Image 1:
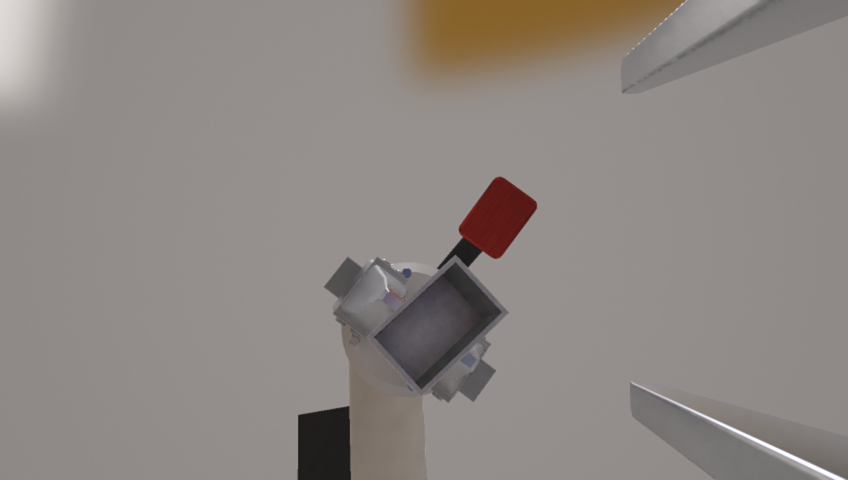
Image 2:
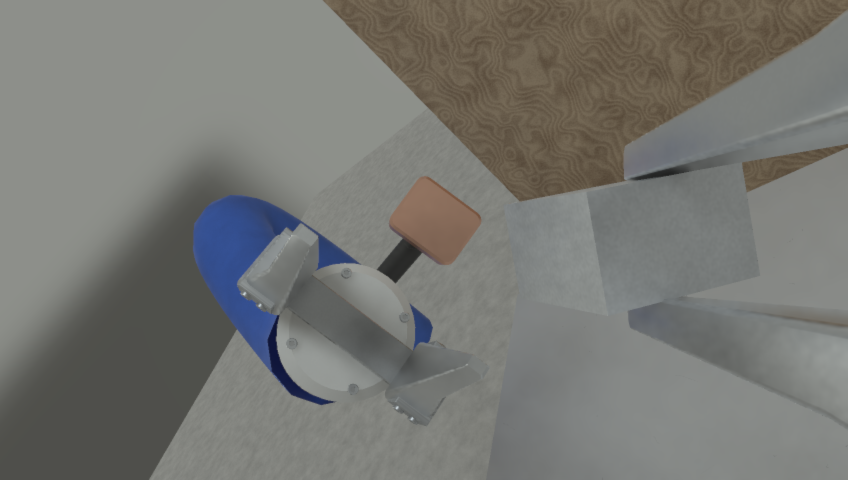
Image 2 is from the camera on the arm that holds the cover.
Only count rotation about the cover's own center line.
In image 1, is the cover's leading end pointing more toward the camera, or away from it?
Toward

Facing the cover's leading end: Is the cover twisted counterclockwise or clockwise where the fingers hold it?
Clockwise
